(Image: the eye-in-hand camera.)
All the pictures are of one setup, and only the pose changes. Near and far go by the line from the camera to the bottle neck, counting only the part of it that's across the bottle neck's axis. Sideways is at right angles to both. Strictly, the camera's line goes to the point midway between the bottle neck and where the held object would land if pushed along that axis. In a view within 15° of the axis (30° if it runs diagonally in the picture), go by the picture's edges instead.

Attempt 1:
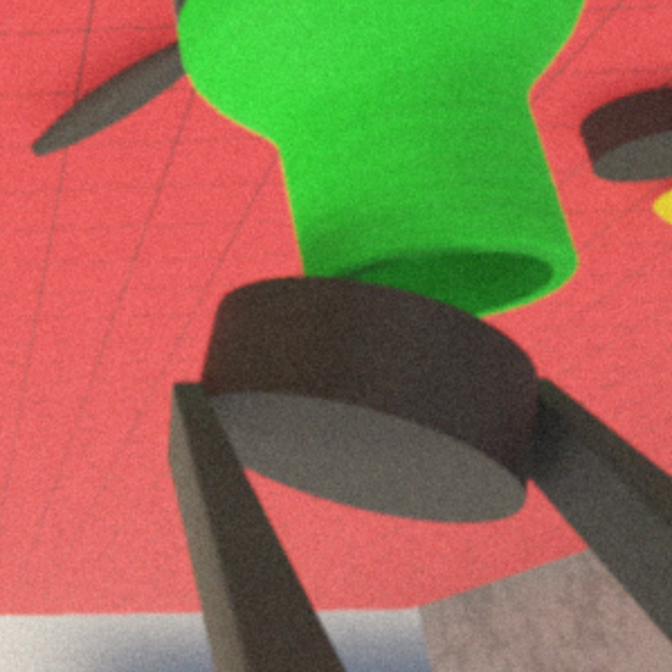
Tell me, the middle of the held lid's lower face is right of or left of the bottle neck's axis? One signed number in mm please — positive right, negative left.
-8.6
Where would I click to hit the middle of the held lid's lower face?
[368, 346]
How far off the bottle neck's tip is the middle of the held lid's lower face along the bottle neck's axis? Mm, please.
5.9 mm

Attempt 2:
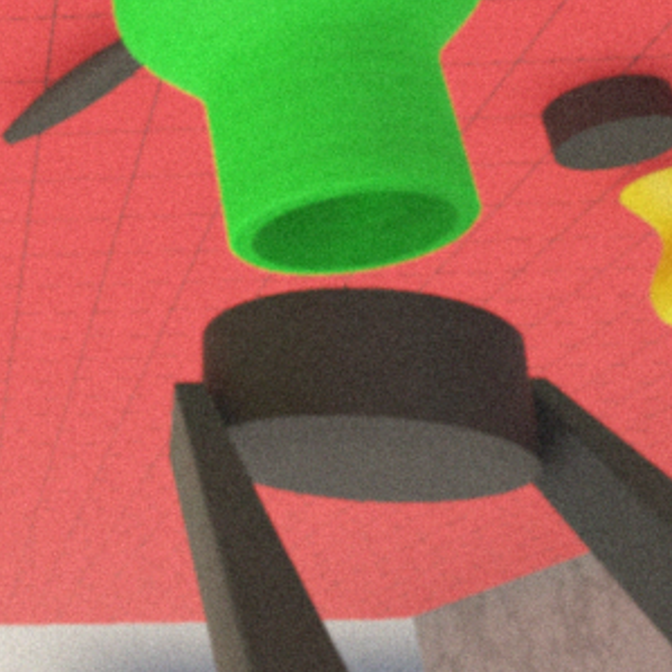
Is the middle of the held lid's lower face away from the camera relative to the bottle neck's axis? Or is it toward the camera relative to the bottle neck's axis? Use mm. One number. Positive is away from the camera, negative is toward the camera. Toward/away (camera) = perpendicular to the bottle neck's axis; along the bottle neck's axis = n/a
-1.4
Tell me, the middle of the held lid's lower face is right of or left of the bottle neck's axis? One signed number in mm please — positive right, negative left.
-2.1
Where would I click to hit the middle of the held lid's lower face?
[356, 343]
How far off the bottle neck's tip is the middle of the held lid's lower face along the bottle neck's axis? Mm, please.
13.3 mm

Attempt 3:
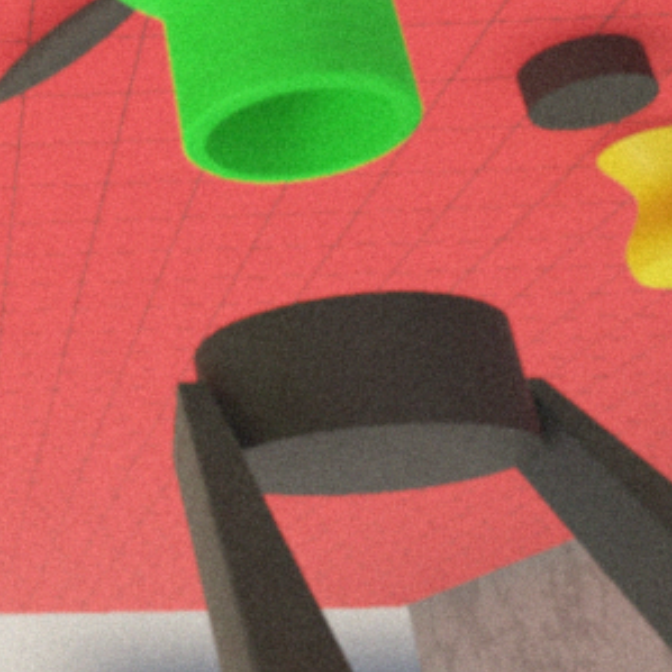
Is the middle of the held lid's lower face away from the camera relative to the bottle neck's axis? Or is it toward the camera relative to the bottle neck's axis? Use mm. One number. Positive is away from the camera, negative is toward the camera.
0.0
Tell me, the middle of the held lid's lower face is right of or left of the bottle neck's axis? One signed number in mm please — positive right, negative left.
0.0
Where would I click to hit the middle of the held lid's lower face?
[345, 342]
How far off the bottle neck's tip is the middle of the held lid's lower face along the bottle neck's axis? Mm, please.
25.9 mm
